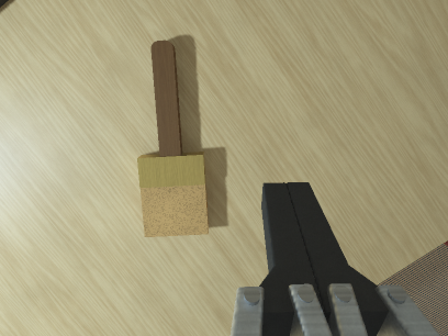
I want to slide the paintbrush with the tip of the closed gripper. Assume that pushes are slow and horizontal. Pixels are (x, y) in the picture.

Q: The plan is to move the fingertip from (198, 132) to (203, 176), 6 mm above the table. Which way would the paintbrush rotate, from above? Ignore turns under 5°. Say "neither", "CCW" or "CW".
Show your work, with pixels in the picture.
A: In the picture, it goes mostly down.
The center of mass is at (171, 161).
The push's line passes right of the center of mass.
Pushing down, right of the center of mass, turns it clockwise.
Answer: CW
